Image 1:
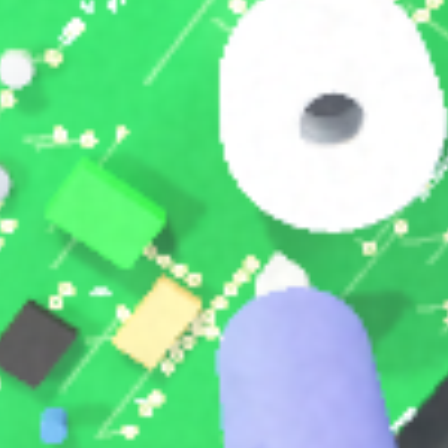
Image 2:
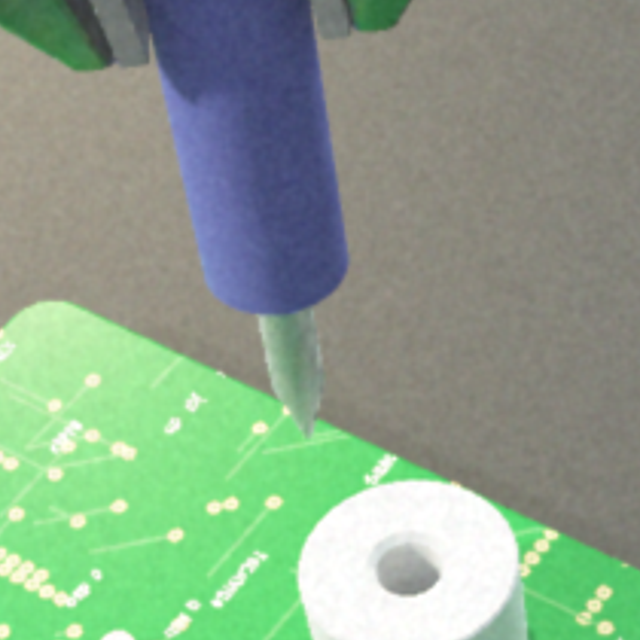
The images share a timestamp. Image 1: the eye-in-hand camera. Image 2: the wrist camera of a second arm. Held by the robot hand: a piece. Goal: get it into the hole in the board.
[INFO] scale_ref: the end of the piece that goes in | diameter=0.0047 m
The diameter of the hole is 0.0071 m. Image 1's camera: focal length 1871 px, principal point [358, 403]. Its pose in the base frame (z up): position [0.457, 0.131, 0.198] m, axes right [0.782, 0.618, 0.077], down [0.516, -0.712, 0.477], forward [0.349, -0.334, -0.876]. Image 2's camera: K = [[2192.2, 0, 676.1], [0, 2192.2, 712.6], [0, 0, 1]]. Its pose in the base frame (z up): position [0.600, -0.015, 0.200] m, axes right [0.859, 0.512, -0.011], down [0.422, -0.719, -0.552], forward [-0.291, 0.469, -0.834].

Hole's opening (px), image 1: [334, 129]
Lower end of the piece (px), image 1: [277, 257]
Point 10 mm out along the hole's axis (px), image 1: [341, 166]
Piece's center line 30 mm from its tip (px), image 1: [303, 409]
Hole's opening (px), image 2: [408, 564]
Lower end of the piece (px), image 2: [308, 436]
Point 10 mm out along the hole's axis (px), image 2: [397, 502]
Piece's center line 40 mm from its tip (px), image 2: [242, 78]
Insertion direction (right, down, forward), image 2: [0.01, 0.55, 0.83]
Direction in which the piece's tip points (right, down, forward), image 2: [-0.01, 0.58, 0.81]
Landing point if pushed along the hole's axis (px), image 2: [344, 593]
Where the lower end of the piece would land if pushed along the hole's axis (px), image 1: [268, 158]
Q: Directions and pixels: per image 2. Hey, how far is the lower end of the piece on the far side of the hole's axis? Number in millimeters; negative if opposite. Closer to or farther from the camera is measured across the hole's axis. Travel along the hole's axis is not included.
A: -2.1
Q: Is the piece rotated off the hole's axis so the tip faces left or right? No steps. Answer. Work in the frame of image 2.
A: Left
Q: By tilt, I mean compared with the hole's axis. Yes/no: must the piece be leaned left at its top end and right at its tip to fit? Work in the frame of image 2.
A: yes
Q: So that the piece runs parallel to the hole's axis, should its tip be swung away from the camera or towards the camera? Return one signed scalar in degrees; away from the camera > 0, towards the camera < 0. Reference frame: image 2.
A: 2
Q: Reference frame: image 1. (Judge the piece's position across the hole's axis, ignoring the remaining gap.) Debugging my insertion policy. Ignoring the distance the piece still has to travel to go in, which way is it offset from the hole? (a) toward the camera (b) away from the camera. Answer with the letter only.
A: b
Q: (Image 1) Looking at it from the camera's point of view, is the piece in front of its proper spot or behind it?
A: behind
